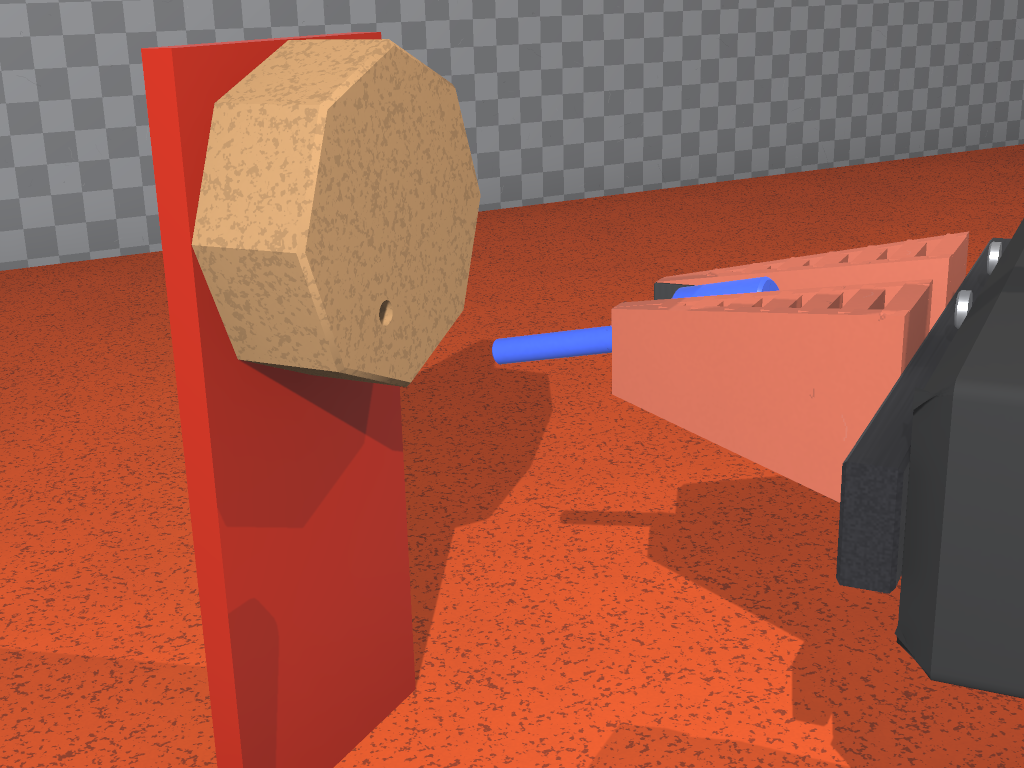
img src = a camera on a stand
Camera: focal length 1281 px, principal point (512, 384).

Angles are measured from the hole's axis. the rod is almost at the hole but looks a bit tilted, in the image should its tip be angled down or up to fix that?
its tip should be angled up.
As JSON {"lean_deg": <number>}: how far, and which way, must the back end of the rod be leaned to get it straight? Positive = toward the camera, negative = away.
{"lean_deg": -5}
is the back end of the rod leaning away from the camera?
no
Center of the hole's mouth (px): (385, 313)
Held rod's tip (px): (497, 351)
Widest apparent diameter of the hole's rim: 26 px
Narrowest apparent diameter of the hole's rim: 13 px
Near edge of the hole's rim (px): (379, 312)
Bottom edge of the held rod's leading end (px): (498, 364)
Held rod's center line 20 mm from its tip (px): (604, 339)
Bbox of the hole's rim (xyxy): [379, 300, 392, 325]
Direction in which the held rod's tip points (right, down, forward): [-0.87, 0.08, 0.49]
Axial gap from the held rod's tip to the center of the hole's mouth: 22 mm
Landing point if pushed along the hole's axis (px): (385, 339)
